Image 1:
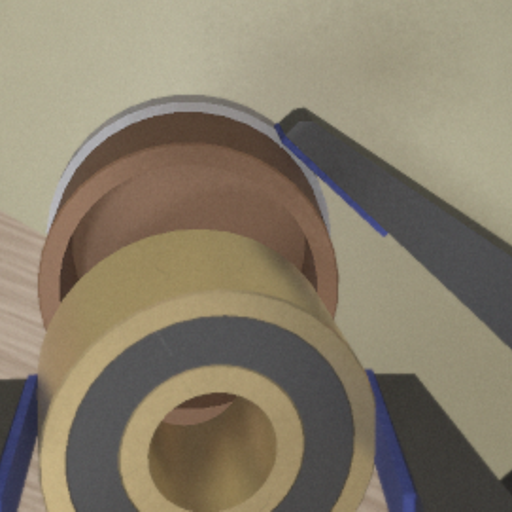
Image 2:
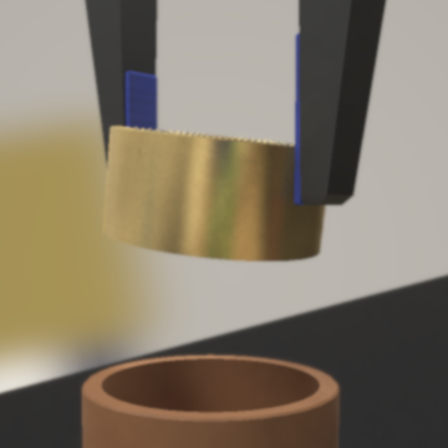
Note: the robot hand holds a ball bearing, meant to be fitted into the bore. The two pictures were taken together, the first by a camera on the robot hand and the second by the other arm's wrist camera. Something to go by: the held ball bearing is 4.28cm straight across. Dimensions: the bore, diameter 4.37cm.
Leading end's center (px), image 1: [189, 372]
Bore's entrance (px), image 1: [188, 289]
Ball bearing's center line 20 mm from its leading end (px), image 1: [213, 453]
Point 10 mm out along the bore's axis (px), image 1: [188, 315]
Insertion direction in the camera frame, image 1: [-0.01, -0.17, 0.98]
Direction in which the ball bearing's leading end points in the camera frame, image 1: [-0.16, -0.18, 0.97]
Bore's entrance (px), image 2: [210, 381]
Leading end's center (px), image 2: [211, 238]
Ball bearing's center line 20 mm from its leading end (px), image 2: [222, 136]
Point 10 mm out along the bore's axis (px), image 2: [210, 332]
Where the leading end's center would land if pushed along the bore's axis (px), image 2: [211, 381]
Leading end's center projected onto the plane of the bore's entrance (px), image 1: [189, 289]

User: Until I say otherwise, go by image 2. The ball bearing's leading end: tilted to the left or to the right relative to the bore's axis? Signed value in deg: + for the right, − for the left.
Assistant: -6

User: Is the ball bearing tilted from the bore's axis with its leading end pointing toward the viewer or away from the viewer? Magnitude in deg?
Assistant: Away, 7°
